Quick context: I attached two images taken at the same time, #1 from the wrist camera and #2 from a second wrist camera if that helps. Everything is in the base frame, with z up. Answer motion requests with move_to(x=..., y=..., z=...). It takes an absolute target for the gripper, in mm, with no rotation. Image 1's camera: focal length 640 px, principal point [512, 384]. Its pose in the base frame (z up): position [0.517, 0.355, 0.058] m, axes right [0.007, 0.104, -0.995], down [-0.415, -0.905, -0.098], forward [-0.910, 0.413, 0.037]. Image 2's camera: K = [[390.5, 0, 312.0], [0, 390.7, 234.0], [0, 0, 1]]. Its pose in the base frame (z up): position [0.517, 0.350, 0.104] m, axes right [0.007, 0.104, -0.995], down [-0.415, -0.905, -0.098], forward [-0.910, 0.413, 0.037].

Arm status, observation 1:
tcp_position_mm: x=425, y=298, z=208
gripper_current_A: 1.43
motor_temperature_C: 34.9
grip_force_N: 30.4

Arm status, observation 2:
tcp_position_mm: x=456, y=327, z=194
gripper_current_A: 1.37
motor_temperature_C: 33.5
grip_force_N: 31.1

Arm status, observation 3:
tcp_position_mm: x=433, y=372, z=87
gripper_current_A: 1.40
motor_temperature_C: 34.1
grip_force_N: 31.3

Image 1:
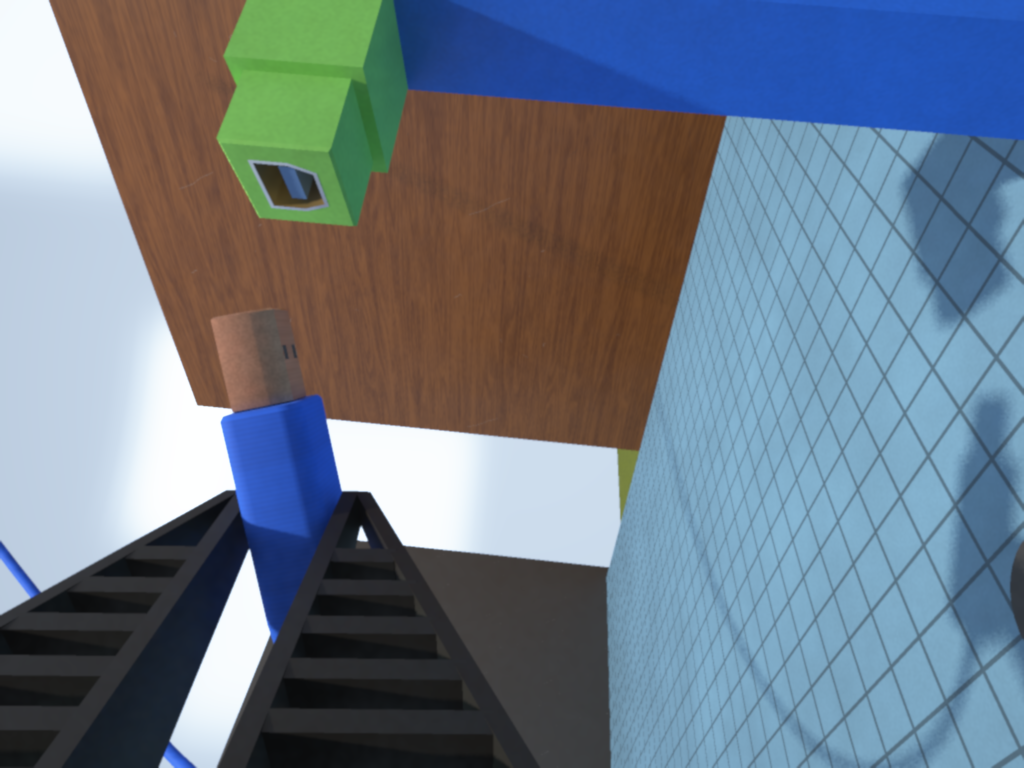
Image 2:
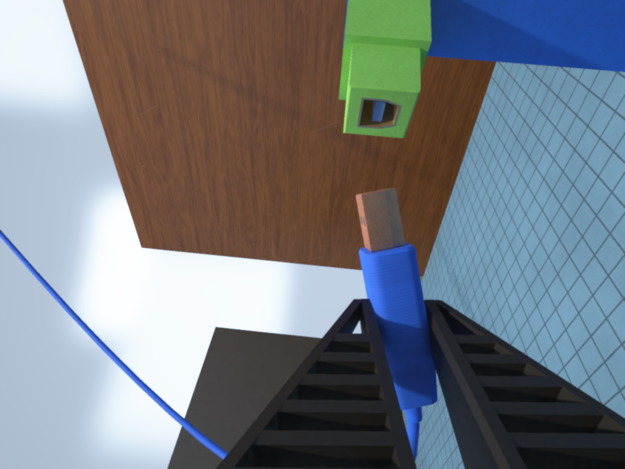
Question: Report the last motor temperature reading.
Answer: 34.1 C
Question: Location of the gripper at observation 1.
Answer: x=425, y=298, z=208
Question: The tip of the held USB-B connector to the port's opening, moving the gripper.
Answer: move_to(x=433, y=393, z=87)
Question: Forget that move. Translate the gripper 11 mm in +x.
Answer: move_to(x=444, y=372, z=87)
